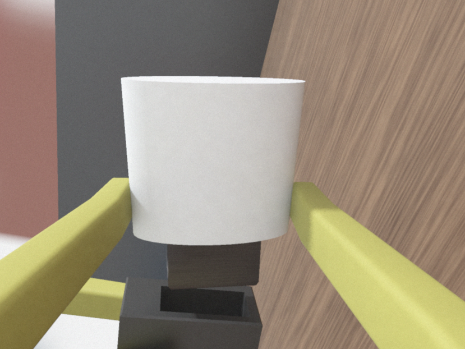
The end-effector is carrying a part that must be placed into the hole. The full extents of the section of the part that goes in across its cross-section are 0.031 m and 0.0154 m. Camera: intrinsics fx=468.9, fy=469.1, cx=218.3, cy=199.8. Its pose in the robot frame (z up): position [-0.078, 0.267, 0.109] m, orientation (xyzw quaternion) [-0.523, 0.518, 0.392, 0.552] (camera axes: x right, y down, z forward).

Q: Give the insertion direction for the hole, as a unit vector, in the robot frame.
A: [-0.86, 0.50, -0.05]

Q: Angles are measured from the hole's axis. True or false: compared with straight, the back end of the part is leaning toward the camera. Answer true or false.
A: false

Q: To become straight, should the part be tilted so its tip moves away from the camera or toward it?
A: It should be tilted so its tip moves away from the camera.

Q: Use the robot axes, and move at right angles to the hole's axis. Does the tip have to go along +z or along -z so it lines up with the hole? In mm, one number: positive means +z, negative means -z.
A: +1.2

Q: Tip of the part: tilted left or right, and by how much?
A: Right by 7°

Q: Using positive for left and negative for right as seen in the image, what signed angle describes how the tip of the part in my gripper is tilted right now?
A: -7°

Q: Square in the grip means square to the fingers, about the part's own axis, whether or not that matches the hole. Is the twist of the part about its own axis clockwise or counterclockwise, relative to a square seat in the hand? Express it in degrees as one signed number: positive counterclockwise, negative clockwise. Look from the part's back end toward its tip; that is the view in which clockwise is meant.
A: +8

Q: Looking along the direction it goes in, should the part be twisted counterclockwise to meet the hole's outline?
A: No.

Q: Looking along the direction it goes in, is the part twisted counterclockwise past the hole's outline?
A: Yes.

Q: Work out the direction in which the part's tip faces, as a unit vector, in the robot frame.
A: [-0.88, 0.46, -0.16]

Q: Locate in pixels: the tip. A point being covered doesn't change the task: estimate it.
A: [211, 277]

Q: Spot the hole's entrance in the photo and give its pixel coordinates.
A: [204, 301]

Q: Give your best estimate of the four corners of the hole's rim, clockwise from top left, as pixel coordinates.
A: [161, 285], [244, 292], [250, 317], [159, 311]

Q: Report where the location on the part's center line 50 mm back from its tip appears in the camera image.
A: [214, 138]

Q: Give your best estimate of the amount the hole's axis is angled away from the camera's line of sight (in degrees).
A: 57°

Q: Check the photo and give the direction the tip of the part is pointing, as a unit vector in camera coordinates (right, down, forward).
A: [-0.02, 0.95, 0.32]

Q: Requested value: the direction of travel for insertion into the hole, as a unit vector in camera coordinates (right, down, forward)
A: [-0.14, 0.92, 0.36]

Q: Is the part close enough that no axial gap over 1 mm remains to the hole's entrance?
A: No

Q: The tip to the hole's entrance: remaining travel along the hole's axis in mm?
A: 8.7 mm

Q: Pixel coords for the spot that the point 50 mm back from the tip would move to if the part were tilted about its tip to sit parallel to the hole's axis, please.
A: [232, 141]

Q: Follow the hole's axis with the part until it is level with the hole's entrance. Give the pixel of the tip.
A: [207, 297]

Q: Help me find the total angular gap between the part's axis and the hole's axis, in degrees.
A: 7°

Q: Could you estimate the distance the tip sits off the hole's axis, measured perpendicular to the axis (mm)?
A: 2.6 mm
